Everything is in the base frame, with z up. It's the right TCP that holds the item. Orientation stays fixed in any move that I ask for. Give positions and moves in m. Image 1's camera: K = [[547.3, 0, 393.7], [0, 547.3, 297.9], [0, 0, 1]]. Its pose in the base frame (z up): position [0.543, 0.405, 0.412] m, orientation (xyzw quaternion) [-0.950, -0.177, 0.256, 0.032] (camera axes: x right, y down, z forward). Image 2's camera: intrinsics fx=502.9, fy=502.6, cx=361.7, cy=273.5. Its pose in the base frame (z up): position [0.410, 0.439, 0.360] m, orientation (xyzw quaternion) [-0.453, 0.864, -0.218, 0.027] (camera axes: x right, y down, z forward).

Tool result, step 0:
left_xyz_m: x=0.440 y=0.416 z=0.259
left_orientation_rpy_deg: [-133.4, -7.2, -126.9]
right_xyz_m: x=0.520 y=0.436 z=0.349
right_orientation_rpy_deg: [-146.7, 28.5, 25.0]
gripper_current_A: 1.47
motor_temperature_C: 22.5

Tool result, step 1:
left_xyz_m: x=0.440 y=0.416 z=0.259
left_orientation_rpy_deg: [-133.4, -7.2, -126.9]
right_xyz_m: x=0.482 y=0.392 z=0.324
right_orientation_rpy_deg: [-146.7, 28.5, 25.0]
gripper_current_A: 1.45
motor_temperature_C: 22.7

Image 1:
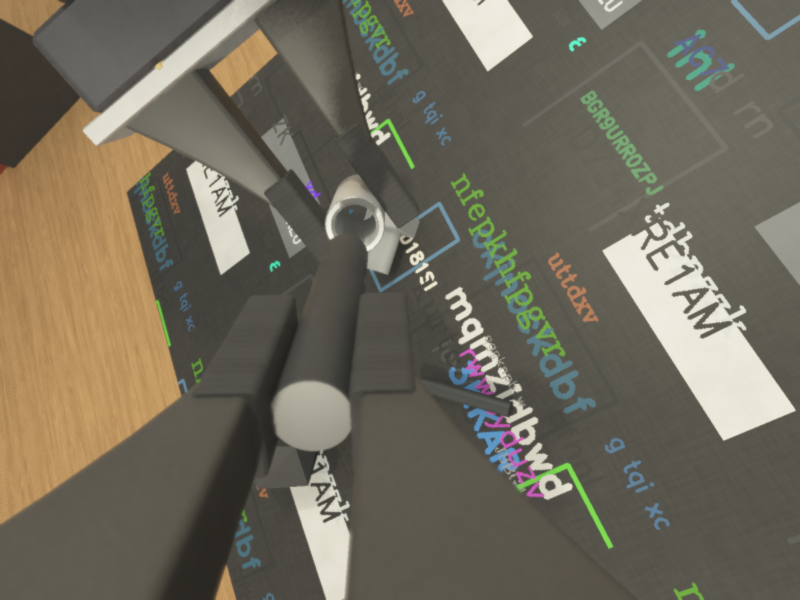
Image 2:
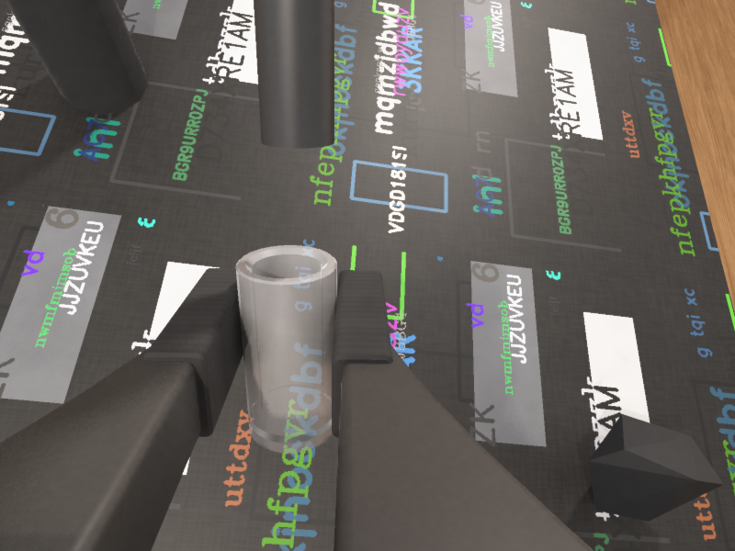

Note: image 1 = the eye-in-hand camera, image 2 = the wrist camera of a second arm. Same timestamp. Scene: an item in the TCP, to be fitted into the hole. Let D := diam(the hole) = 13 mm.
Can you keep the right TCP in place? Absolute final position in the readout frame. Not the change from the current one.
x=0.482 y=0.392 z=0.324
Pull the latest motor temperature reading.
22.7 C
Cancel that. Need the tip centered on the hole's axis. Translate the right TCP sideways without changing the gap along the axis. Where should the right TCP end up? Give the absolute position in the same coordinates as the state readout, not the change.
x=0.483 y=0.395 z=0.324
